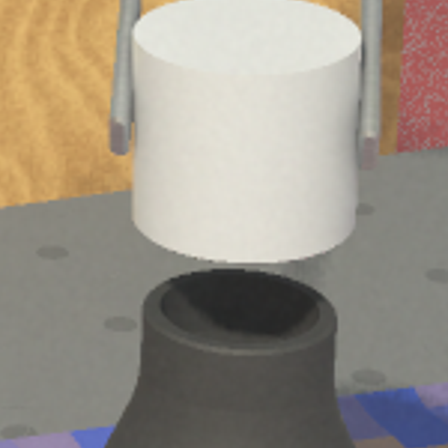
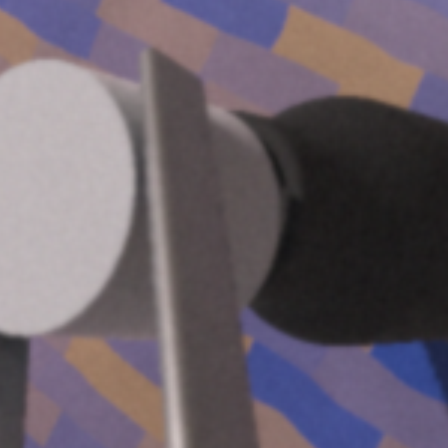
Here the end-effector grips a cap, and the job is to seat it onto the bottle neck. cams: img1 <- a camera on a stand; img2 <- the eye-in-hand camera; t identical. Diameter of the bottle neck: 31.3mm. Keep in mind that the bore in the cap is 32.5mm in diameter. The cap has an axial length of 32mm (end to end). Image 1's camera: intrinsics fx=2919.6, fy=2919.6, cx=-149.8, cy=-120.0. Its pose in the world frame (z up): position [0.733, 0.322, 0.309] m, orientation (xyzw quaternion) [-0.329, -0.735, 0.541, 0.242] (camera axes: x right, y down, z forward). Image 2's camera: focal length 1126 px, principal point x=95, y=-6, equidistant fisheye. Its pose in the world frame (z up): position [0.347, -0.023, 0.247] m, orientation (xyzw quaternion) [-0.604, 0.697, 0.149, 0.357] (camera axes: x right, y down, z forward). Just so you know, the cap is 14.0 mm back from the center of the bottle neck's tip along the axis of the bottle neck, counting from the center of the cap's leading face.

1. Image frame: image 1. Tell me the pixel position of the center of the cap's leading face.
x=243, y=217
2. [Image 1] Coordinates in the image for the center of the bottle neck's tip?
x=239, y=308
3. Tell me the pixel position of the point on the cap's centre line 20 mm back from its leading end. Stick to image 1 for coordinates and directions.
x=245, y=102
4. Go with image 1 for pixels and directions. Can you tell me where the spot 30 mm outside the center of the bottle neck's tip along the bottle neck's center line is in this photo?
x=247, y=135
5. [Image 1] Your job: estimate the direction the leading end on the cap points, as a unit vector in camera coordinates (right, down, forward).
[0.03, 0.95, 0.31]
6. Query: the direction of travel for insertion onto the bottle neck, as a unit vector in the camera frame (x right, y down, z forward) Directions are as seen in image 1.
[0.00, 0.95, 0.30]
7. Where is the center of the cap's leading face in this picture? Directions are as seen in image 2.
x=179, y=221
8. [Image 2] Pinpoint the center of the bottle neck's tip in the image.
x=220, y=205
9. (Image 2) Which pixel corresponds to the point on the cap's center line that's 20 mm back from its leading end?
x=88, y=206
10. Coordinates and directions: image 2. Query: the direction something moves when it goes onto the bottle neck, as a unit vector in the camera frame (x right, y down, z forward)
[0.68, 0.22, 0.70]
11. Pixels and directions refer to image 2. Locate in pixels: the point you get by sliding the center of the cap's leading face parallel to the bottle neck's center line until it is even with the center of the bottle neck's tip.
x=234, y=227
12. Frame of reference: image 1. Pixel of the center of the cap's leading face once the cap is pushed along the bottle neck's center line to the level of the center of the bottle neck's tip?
x=239, y=296
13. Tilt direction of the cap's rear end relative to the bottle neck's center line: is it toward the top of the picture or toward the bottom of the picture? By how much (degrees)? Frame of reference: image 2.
2 deg up
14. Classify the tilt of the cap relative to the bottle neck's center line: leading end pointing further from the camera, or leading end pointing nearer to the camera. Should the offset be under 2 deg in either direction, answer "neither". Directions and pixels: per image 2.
neither
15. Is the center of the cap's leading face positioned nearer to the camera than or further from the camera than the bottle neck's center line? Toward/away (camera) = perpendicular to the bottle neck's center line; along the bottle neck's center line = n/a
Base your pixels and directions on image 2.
Nearer
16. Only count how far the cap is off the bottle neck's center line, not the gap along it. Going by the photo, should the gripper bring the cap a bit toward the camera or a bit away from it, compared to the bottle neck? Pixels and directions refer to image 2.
A bit away from the camera, 3.3 mm.
